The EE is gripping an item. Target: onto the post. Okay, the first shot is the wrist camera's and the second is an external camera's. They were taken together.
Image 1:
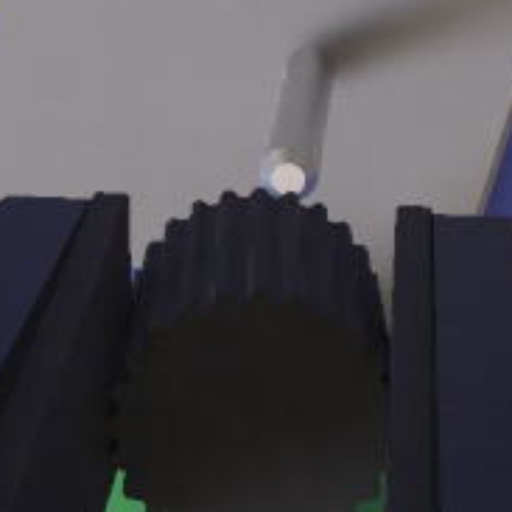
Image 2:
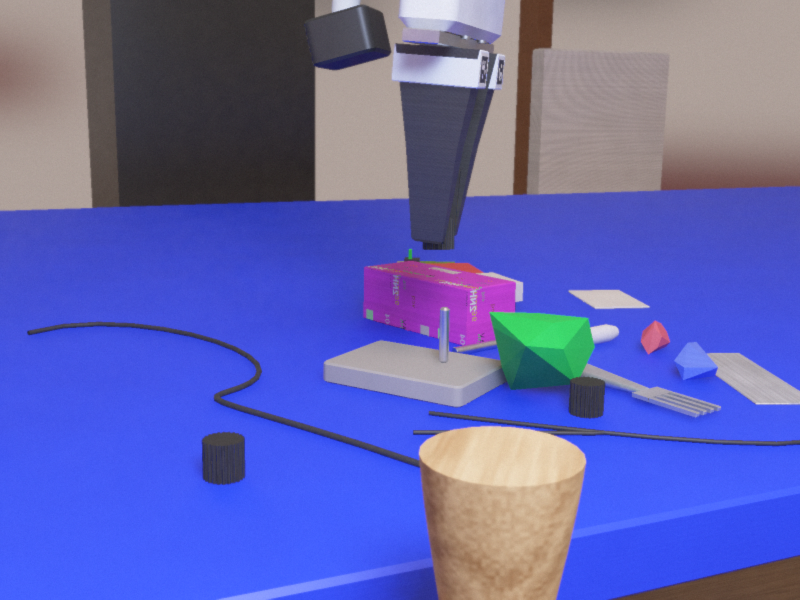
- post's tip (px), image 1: [288, 179]
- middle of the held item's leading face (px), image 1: [255, 305]
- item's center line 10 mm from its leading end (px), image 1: [255, 380]
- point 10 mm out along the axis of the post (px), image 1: [277, 231]
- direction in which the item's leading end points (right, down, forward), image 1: [-0.07, -0.20, 0.98]
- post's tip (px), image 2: [444, 307]
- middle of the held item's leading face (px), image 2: [438, 249]
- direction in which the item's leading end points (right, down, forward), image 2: [0.01, 1.00, 0.10]
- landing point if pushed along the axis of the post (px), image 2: [437, 306]
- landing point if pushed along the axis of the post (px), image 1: [291, 133]
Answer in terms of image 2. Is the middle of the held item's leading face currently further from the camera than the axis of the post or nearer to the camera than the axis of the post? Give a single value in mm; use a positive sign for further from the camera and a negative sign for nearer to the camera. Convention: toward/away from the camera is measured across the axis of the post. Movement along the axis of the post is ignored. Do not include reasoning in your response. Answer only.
1.3
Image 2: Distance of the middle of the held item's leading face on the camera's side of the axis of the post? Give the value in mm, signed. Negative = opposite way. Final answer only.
-1.3
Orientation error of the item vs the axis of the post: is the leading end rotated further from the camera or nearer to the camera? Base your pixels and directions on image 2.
nearer
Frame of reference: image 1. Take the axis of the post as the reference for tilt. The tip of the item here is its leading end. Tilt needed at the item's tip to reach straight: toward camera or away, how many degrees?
Toward, 4°
